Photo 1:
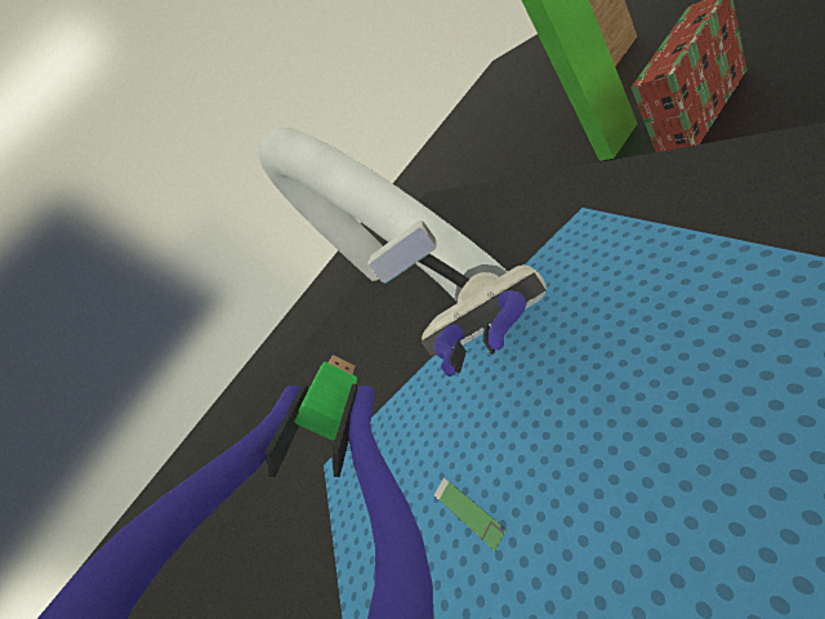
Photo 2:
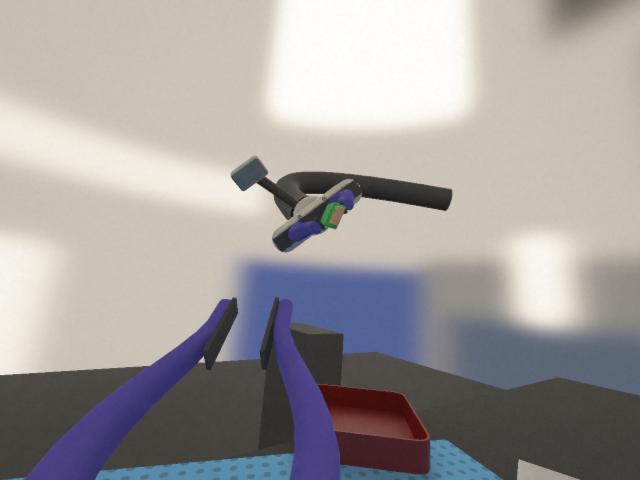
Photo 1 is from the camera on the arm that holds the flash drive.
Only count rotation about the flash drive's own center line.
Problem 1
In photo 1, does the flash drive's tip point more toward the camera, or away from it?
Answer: Away
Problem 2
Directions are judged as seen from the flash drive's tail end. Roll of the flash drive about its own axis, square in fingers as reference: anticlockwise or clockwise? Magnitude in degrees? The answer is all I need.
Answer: 30 degrees clockwise
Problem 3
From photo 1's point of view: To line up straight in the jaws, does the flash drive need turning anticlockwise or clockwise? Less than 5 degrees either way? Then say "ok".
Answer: Anticlockwise
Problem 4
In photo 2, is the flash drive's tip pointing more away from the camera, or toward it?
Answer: Toward
